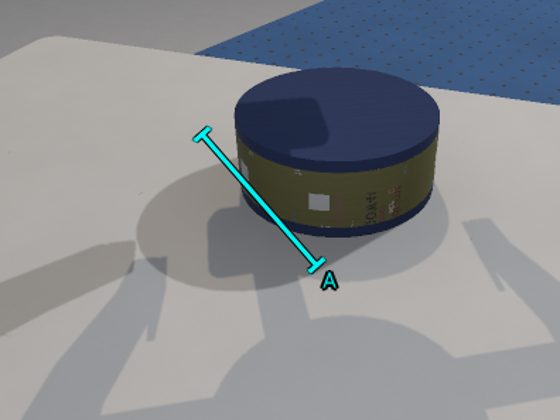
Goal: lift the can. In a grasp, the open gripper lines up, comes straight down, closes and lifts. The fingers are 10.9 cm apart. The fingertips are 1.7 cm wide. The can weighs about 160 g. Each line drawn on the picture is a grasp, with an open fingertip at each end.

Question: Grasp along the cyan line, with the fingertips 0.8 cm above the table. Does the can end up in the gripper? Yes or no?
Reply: No
